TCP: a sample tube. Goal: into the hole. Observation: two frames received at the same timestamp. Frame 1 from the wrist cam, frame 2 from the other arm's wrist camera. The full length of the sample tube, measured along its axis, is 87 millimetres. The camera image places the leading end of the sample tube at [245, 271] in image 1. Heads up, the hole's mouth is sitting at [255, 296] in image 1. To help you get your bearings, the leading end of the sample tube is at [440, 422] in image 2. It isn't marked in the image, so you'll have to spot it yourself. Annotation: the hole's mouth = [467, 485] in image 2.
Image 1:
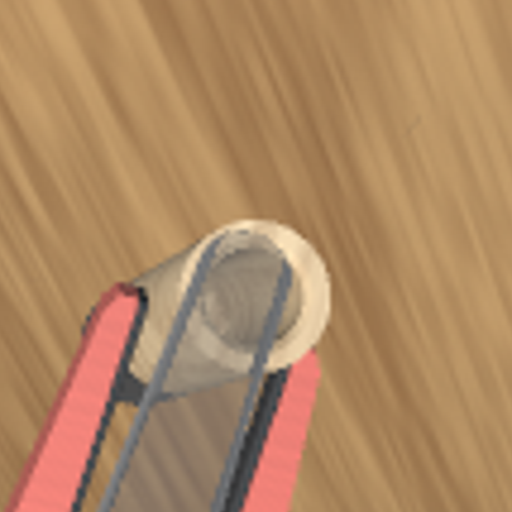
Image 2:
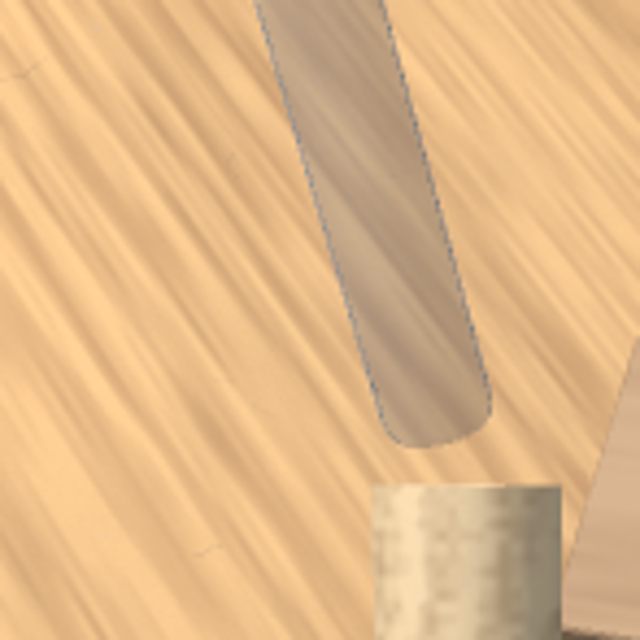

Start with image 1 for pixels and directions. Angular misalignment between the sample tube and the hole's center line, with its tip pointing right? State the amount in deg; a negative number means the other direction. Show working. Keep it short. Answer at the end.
Tip at [245, 271]
30 mm back along its center line: [197, 408]
If it were straight, that would be at [318, 235]
The difference has a component of 109.7 px left
At about 13.13 px/mm, that's 109.7 / 13.13 = 8.4 mm
Its tail end leans asin(8.4 / 30) = 16° that way, so its tip points right
Answer: 16
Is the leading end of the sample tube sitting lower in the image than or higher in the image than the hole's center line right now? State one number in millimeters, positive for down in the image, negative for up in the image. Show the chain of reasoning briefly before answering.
Tip at [245, 271], hole at [255, 296]
Gap along the axis ≈ 4.5 mm
Pushed straight in, it lands at [236, 275]
Its miss has a component of 20.1 px up in the image
Scale that way ≈ 11.44 px/mm
Offset = 20.1 / 11.44 = 1.8 mm
Answer: -1.8
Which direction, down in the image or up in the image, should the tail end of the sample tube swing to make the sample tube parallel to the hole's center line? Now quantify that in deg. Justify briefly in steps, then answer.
Tip at [245, 271]
30 mm back along its center line: [197, 408]
If it were straight, that would be at [318, 235]
The difference has a component of 171.2 px down in the image
At about 13.22 px/mm, that's 171.2 / 13.22 = 13.0 mm
Its tail end leans asin(13.0 / 30) = 26° that way, so its tip points up in the image
Answer: up, 26°
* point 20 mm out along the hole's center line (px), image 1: [302, 276]
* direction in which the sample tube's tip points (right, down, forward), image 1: [0.00, -0.36, 0.93]
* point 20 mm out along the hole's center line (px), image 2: [466, 205]
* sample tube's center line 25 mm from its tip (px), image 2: [347, 99]
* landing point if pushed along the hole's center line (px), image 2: [441, 485]
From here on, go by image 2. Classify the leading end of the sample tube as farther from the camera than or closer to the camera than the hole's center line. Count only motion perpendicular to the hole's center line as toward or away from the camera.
farther
